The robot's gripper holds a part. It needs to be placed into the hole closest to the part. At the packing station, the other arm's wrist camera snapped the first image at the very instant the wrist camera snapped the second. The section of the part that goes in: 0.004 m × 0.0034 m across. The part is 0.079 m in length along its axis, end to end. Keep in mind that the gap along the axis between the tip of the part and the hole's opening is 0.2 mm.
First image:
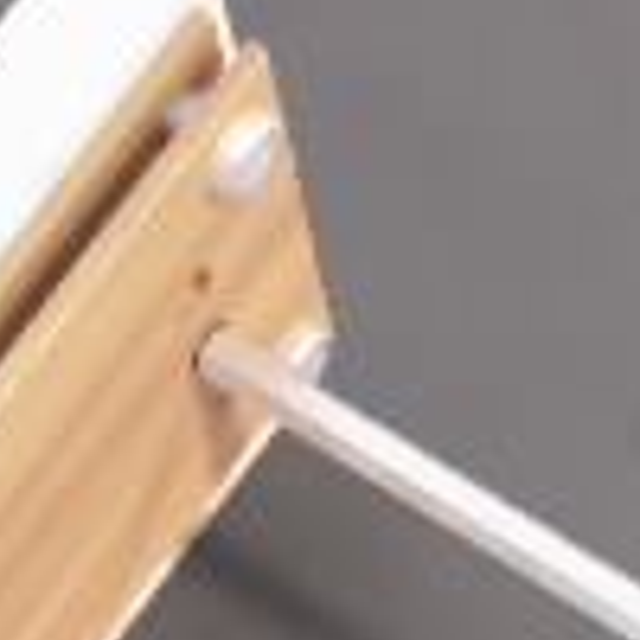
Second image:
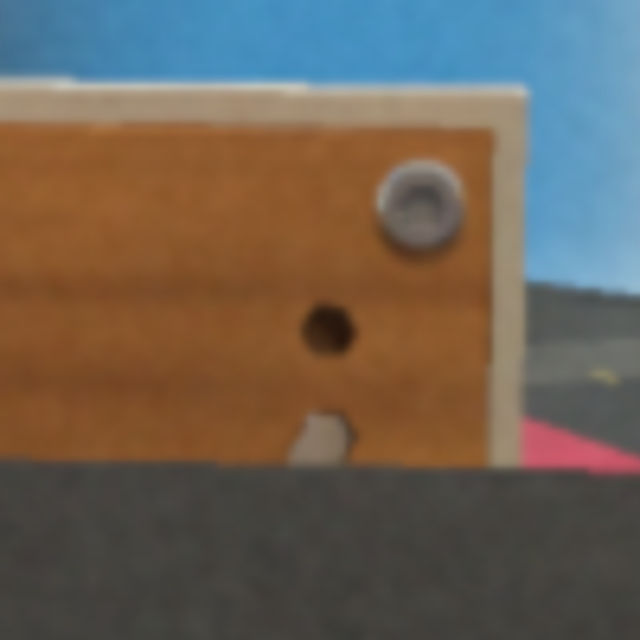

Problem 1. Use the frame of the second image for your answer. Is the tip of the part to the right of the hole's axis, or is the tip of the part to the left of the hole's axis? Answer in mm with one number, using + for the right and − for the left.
-0.2
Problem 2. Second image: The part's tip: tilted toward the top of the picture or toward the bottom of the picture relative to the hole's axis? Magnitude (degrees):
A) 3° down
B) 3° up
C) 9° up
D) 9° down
A
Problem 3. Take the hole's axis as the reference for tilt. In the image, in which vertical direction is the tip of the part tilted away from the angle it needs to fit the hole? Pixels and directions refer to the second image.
Down
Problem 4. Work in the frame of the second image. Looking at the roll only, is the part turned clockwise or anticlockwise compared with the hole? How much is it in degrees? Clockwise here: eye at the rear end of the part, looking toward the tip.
Can't tell exactly from this view: probably between 5° clockwise and 25° anticlockwise. I'd look again from closer, or from another side.
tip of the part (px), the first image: [209, 349]
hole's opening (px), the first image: [208, 346]
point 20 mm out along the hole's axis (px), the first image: [428, 486]
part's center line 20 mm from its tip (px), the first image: [427, 484]
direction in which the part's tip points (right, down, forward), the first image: [-0.82, -0.54, 0.18]
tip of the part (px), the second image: [324, 436]
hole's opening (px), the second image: [327, 437]
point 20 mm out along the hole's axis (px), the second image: [314, 484]
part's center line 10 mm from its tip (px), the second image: [318, 451]
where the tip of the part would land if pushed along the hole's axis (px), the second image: [324, 435]
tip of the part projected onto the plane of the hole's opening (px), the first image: [206, 347]
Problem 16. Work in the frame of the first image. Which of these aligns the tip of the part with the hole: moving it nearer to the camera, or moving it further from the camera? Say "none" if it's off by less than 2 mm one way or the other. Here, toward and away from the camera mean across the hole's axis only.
none
